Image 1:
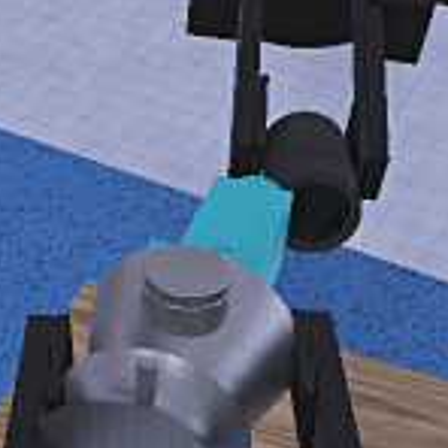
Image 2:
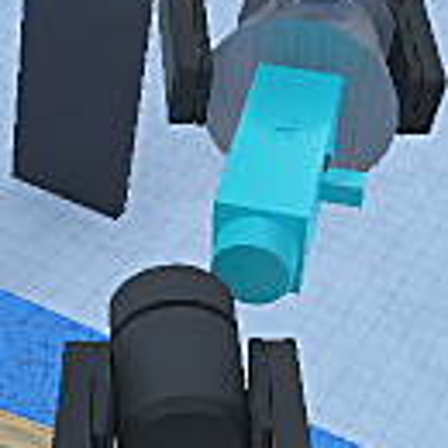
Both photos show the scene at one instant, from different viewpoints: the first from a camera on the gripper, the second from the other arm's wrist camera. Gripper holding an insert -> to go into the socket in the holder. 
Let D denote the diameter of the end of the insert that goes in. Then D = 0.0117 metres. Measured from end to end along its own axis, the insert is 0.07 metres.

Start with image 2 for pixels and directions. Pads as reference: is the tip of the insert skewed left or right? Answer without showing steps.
Left
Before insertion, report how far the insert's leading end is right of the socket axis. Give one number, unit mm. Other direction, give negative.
11
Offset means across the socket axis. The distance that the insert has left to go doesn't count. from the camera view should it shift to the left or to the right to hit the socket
to the left
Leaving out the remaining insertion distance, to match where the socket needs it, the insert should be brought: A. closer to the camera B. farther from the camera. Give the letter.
B
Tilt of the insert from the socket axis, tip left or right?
Left
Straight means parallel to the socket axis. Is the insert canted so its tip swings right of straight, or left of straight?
Left
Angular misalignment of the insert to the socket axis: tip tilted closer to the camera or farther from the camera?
Closer
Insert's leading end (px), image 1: (257, 204)
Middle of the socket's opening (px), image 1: (315, 214)
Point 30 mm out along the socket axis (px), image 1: (334, 317)
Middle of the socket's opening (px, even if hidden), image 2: (171, 309)
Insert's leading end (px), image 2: (250, 275)
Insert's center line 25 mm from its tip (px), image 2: (281, 163)
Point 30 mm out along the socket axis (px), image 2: (156, 167)
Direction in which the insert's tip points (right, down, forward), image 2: [-0.18, 0.73, -0.66]
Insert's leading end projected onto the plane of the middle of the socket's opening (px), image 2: (252, 289)
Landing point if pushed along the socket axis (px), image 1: (256, 195)
